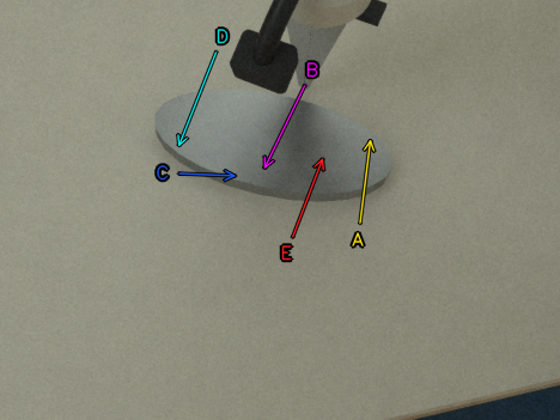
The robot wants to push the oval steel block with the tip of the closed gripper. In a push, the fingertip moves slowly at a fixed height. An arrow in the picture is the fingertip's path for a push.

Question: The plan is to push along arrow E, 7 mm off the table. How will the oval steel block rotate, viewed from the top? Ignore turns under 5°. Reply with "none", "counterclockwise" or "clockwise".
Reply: counterclockwise
